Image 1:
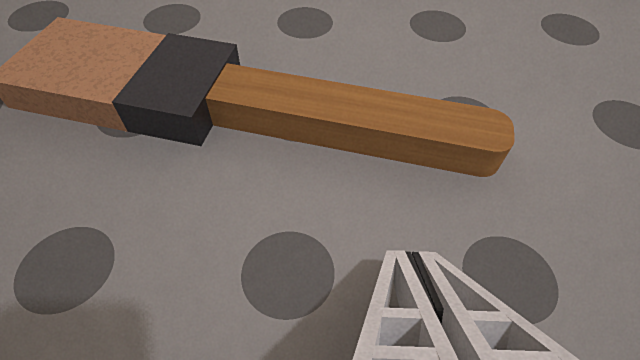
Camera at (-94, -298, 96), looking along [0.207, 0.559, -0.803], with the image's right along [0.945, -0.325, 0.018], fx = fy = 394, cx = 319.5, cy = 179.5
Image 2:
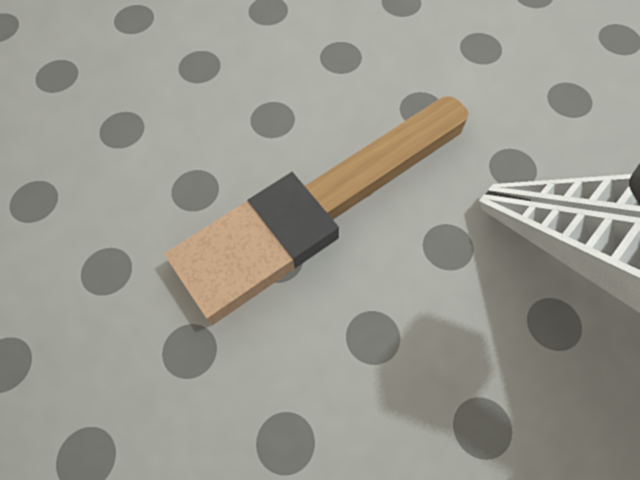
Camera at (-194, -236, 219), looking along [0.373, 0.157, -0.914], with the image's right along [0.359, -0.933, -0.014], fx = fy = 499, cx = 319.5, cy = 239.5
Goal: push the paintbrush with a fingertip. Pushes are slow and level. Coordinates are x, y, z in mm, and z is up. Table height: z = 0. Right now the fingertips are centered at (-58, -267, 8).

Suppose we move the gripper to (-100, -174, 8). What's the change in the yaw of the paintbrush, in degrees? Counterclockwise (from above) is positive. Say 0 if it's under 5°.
0

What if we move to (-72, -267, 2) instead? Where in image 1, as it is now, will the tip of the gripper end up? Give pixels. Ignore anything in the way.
(354, 288)
